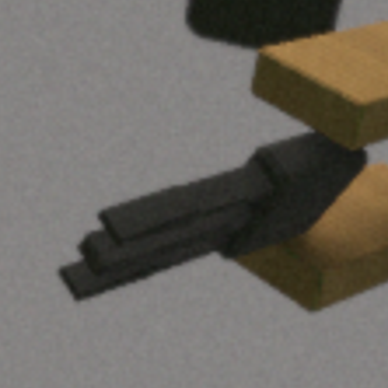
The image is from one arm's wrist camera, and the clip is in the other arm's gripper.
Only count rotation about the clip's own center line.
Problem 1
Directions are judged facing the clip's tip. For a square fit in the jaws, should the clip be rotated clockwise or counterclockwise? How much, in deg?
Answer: counterclockwise, 26 degrees
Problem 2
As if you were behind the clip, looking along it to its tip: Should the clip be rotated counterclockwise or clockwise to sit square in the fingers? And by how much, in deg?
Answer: clockwise, 26 degrees
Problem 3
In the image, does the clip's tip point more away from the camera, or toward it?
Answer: toward
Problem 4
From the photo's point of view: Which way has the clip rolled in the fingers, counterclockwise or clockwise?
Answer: clockwise
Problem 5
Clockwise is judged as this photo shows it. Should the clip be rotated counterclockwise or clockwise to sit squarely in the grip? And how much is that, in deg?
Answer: counterclockwise, 26 degrees
